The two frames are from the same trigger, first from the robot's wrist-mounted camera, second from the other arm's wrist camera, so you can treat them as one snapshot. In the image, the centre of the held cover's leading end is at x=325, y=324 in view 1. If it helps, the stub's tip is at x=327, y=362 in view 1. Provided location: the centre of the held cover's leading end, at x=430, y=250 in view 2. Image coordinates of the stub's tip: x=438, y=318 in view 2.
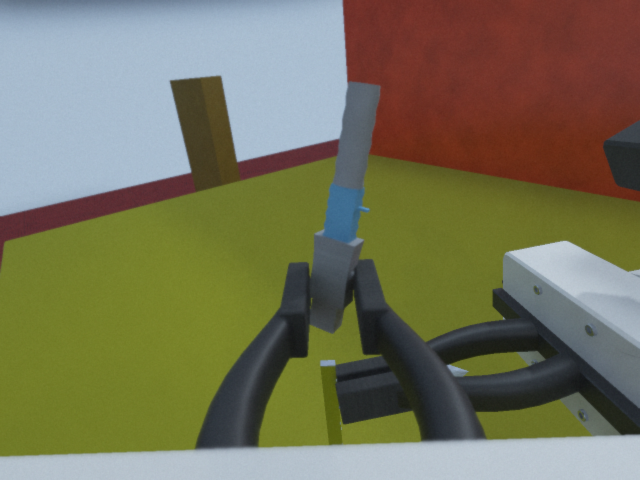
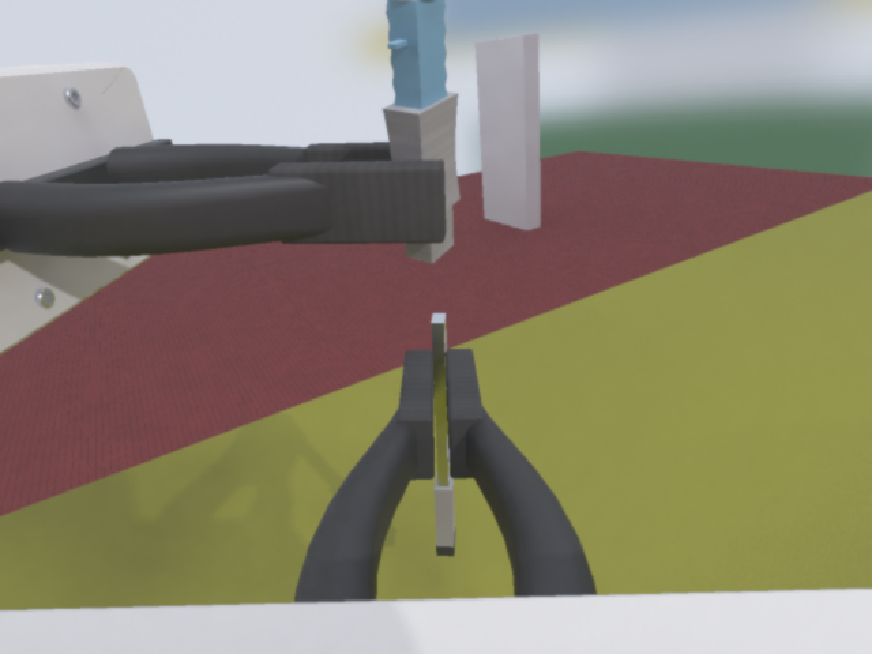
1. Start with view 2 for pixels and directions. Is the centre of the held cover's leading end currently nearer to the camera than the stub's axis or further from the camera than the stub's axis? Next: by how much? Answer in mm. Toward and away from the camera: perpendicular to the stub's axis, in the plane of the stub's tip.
0.4 mm nearer

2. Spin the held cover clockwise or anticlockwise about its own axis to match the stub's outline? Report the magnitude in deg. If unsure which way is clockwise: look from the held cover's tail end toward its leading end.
28 degrees anticlockwise

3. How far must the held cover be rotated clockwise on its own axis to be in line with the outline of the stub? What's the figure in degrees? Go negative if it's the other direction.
-28

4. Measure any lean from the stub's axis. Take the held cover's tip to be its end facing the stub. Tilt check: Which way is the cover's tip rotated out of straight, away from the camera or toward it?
The tip is rotated 13° away from the camera.

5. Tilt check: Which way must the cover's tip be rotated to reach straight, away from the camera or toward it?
The tip must be rotated 13° toward the camera.

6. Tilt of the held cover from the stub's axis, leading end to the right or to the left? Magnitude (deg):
1 degree right

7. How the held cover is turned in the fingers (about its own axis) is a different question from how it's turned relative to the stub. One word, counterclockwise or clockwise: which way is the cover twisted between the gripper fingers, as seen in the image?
clockwise
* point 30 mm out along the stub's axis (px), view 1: x=321, y=302
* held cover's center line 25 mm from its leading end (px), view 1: x=334, y=269
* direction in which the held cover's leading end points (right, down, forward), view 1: [-0.14, 0.93, 0.35]
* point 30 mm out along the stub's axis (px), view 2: x=434, y=213
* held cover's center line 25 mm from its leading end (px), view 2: x=424, y=159
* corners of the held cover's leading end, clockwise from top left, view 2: x=405, y=256, x=428, y=237, x=454, y=244, x=432, y=264
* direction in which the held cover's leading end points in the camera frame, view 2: [0.04, 0.77, 0.64]
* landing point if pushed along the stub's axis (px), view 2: x=432, y=318
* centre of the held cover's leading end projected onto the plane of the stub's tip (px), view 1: x=329, y=365

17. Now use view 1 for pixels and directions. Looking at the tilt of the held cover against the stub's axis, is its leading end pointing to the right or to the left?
left

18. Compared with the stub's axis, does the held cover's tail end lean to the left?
no

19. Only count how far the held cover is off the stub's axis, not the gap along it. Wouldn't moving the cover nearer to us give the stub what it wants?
No

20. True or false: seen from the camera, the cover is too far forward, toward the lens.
True

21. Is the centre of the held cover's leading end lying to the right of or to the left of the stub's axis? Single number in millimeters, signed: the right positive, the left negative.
0.5
